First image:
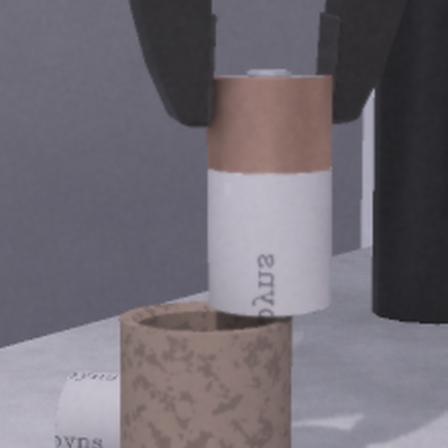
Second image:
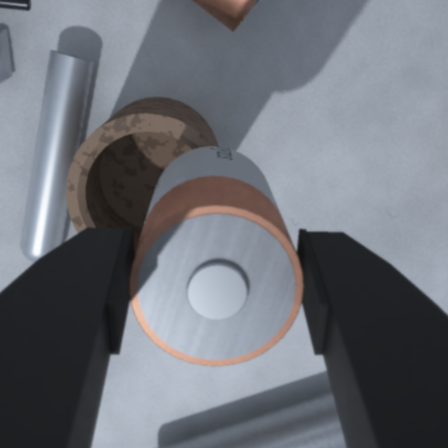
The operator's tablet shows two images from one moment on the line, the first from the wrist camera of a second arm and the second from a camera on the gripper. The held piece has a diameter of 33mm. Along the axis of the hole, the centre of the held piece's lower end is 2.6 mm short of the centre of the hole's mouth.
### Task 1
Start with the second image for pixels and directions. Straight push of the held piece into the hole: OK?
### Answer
Not yet. Shift the held piece 17.5 mm left and 2.0 mm up in the image. Then slide it straight in.
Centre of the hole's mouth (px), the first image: (206, 316)
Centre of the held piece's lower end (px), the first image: (269, 303)
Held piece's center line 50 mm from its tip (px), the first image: (269, 117)
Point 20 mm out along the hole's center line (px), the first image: (206, 241)
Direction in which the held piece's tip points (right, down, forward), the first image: [0.00, 0.99, 0.13]
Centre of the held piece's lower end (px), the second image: (213, 206)
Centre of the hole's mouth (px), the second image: (149, 198)
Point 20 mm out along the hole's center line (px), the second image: (145, 215)
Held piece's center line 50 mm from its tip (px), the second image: (216, 269)
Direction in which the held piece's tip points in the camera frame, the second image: [-0.06, -0.39, 0.92]
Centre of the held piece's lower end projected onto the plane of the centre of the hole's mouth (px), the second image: (212, 203)
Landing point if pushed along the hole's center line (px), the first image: (269, 313)
